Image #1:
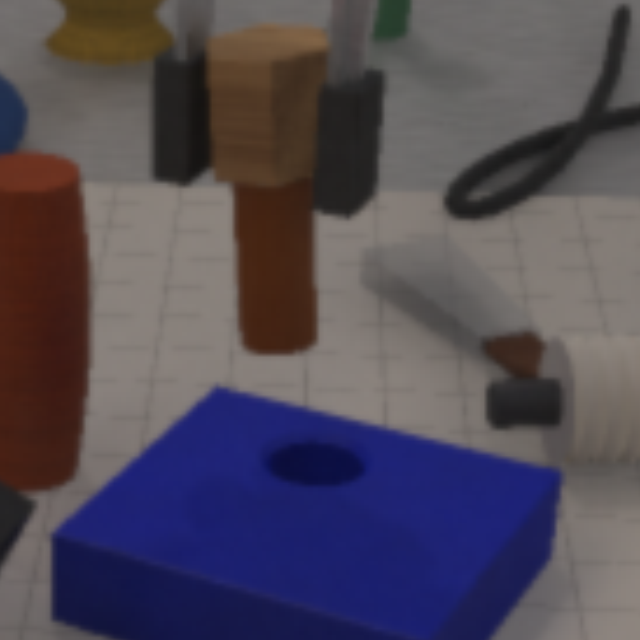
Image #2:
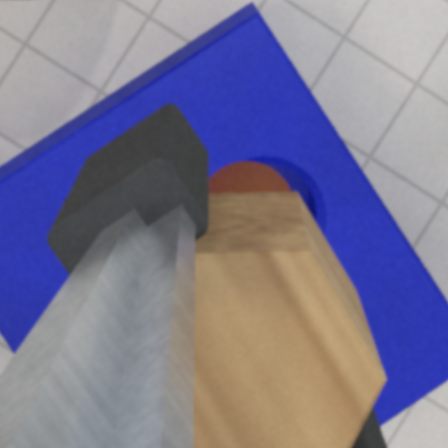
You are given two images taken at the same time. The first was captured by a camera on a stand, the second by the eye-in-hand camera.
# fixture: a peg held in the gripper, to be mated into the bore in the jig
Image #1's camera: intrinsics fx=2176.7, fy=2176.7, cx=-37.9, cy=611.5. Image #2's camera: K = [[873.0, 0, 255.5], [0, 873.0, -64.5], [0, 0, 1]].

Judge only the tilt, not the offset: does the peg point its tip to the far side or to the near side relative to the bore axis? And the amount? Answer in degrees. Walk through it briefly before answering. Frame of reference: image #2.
Tip at [246, 211]
50 mm back along its center line: [242, 322]
If it were straight, that would be at [265, 358]
The difference has a component of 39.2 px to the near side
At about 8.69 px/mm, that's 39.2 / 8.69 = 4.5 mm
Its tail end leans asin(4.5 / 50) = 5° that way, so its tip points to the far side
=> far side, 5°

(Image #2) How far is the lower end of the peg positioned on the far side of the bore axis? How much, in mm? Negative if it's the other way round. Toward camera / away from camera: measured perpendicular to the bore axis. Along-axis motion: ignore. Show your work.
Image #2: tip at [246, 211], bore at [264, 218]
Image #1: tip at [278, 340], bore at [315, 458]
Let g be the gap along the axis, d the offset away from image #2's camera, and s the offset to the right in image #2
s ≈ -3.1 mm
In image #2 it looks -1.7 mm out along the axis: 0.33 g + 0.94 d + 0.02 s = -1.7
In image #1 it looks 25.3 mm out along the axis: 0.87 g - 0.35 d + 0.33 s = 25.3
Solving: g = 25.9 mm, d = -10.8 mm
=> -10.8

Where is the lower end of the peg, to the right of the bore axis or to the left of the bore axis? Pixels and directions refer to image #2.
left
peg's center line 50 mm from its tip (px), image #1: [269, 118]
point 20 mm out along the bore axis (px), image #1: [321, 377]
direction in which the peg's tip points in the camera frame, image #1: [0.11, 0.86, 0.50]
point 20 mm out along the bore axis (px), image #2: [271, 257]
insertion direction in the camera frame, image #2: [-0.05, -0.02, 1.00]
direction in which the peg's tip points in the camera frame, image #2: [0.00, 0.06, 1.00]
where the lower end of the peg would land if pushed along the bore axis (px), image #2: [240, 168]
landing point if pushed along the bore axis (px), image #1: [273, 443]
